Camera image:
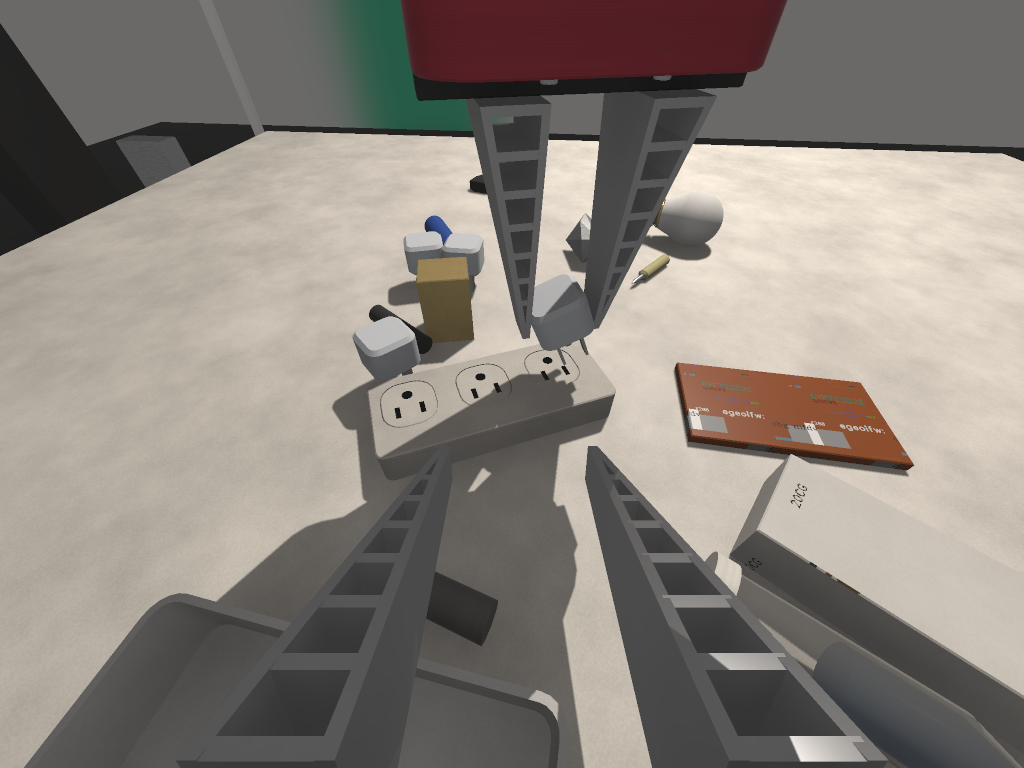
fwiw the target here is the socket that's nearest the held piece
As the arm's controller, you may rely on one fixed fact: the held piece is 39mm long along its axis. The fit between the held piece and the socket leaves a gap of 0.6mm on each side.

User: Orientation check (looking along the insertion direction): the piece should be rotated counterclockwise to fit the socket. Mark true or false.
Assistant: True
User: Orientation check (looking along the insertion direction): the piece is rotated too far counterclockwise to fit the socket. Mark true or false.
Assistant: False
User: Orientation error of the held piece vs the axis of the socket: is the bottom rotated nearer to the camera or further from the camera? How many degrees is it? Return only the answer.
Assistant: further, 7°
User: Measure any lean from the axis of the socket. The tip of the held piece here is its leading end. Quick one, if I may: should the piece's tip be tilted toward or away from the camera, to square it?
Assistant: Toward
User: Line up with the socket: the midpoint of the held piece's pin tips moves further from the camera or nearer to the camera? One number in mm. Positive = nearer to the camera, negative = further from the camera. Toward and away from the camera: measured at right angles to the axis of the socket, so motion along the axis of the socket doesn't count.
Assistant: -0.3
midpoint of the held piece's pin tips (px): (571, 350)
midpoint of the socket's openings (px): (551, 366)
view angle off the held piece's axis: 46°
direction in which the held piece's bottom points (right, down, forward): [0.36, 0.61, 0.71]
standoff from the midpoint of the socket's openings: 14.2 mm
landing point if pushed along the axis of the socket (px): (568, 369)
